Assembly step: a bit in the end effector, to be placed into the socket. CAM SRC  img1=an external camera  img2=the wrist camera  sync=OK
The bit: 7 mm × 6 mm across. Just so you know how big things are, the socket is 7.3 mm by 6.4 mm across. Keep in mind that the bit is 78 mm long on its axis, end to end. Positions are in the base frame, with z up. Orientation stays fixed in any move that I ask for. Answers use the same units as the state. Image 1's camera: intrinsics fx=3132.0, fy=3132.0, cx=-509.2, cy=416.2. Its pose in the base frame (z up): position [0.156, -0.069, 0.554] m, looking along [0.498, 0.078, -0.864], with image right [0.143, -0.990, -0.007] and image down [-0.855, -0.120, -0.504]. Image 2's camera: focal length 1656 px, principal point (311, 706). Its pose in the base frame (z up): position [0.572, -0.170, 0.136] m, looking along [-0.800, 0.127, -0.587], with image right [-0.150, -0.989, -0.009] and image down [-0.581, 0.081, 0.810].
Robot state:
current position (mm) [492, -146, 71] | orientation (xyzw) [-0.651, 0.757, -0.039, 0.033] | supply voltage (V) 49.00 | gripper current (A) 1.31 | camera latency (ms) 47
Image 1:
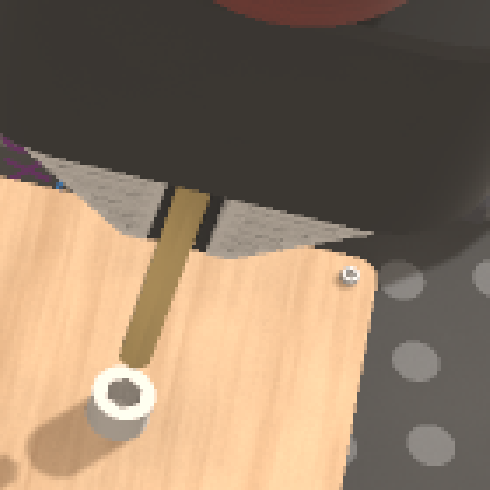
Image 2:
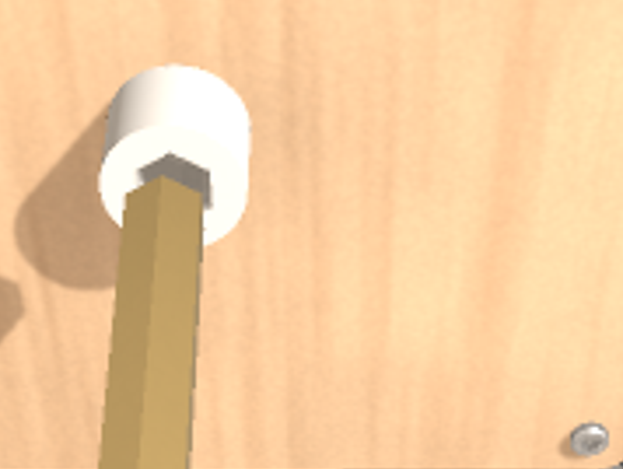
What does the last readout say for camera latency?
47 ms
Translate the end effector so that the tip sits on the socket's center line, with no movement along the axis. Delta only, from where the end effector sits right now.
[-4, 1, 0]
